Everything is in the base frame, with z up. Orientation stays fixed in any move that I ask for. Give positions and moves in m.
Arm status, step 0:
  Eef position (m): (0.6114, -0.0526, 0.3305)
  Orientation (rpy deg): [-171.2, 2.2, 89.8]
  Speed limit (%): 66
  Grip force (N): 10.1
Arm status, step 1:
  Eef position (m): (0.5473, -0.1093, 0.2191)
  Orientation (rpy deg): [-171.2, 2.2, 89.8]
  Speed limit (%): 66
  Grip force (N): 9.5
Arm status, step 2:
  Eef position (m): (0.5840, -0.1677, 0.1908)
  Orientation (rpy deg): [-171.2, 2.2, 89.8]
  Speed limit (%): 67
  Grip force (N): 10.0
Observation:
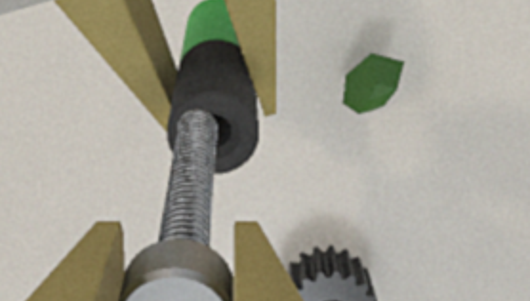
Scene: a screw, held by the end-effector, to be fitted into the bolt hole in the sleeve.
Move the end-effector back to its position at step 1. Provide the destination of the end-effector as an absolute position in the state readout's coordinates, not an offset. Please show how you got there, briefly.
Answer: Now at (0.5840, -0.1677, 0.1908)
Move by (-0.0367, 0.0584, 0.0283)
x: 0.5840 - 0.0367 = 0.5473
y: -0.1677 + 0.0584 = -0.1093
z: 0.1908 + 0.0283 = 0.2191
So: (0.5473, -0.1093, 0.2191)
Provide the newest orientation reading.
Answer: [-171.2, 2.2, 89.8]
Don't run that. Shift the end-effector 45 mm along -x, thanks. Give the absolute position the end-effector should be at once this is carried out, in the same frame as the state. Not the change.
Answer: (0.5390, -0.1677, 0.1908)
